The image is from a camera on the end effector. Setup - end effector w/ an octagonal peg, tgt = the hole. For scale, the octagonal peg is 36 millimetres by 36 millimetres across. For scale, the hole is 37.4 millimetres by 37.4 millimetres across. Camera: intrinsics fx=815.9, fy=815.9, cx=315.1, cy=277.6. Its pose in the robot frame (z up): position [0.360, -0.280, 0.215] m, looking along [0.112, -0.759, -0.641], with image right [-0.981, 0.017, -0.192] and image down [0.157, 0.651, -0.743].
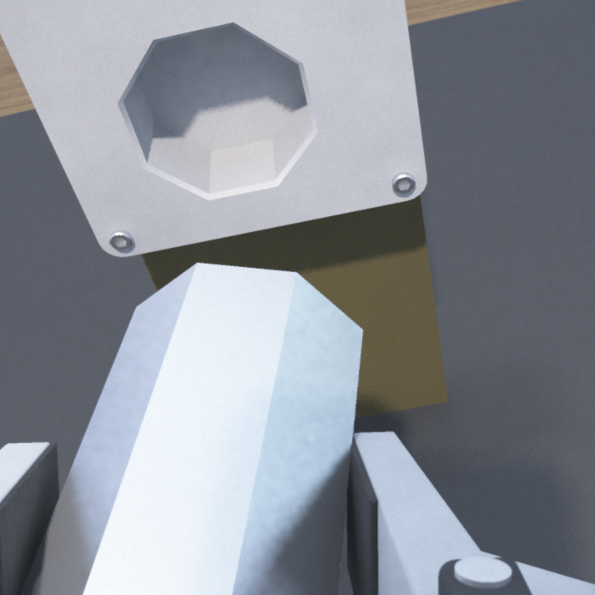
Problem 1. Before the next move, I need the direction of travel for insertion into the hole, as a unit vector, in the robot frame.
[0.05, -1.00, 0.00]
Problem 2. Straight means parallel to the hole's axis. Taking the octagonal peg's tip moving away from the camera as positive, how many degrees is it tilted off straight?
-2°
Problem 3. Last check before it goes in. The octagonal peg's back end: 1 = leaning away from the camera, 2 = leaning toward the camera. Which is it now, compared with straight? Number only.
1
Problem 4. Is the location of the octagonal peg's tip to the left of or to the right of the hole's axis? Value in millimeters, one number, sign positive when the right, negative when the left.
6
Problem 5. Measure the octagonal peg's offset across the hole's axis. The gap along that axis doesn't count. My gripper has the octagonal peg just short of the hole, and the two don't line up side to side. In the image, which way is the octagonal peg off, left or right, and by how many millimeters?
Right, 6 mm
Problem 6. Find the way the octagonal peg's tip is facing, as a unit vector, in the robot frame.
[-0.13, -0.99, -0.01]
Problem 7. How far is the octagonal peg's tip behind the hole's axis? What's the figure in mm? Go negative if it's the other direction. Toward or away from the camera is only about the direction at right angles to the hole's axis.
9
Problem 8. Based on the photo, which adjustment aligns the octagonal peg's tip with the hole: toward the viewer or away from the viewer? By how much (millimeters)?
9 mm toward
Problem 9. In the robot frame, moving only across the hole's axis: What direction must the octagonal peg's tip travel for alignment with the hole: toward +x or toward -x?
+x
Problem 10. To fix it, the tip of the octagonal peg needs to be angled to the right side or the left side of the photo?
It needs to be angled to the left side.
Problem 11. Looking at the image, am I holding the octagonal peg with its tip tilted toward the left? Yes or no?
No
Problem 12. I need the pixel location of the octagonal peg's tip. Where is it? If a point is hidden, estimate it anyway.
[249, 350]
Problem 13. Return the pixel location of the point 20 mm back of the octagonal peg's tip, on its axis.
[225, 451]
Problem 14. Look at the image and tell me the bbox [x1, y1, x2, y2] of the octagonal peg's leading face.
[138, 264, 362, 423]
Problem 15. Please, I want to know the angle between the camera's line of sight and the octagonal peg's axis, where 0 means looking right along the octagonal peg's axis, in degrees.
48
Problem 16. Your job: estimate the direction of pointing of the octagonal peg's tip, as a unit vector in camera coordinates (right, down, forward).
[0.11, -0.66, 0.74]
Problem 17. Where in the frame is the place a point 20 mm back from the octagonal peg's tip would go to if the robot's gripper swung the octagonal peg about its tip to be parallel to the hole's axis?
[250, 449]
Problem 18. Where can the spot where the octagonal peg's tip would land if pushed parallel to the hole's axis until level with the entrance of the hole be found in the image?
[248, 154]
